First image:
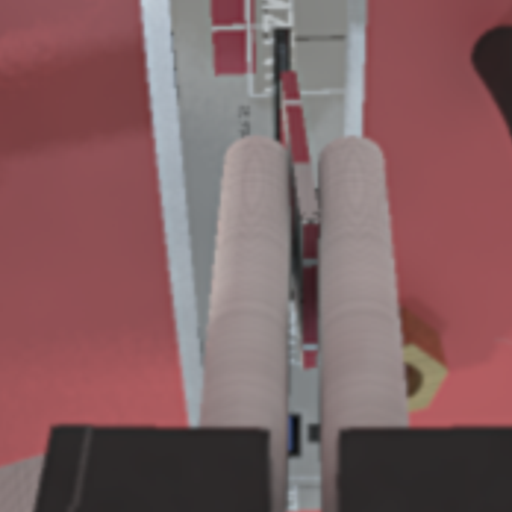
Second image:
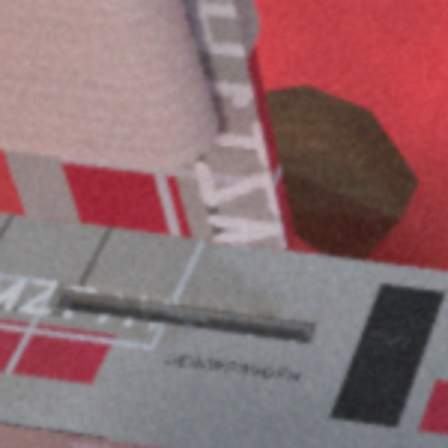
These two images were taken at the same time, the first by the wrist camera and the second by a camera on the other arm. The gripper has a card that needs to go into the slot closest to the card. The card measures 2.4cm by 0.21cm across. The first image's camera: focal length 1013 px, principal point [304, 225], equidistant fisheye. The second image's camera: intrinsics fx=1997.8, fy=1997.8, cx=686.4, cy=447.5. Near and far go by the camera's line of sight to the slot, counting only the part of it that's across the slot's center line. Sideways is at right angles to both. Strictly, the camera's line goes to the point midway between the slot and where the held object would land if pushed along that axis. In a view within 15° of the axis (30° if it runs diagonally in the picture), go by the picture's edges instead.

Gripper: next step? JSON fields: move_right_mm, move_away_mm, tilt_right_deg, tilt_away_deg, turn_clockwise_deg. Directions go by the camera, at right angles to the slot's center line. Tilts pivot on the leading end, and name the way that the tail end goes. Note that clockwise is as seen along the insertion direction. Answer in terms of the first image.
{"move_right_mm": 0.0, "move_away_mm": 0.0, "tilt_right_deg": 0, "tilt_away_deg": 0, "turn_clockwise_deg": 0}
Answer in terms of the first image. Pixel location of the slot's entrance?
[283, 101]
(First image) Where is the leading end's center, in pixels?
[288, 143]
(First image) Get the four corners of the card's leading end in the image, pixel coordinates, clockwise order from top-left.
[280, 70], [295, 70], [296, 209], [282, 209]
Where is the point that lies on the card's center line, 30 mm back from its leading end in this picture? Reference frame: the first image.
[308, 289]
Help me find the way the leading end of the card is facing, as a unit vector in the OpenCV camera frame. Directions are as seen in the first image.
[-0.09, -0.64, 0.77]
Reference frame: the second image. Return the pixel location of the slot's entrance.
[184, 311]
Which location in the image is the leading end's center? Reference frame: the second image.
[160, 226]
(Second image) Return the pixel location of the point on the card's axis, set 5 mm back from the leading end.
[148, 184]
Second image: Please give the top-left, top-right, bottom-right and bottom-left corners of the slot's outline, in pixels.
[63, 284], [315, 318], [307, 338], [53, 303]
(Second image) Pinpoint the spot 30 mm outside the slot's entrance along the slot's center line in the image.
[111, 55]
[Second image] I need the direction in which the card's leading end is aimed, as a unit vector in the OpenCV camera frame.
[0.00, 0.64, 0.77]
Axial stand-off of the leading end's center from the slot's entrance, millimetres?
10.9 mm
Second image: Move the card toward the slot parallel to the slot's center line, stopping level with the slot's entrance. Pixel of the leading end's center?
[184, 311]
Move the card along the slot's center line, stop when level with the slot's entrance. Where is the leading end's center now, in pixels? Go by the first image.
[283, 101]
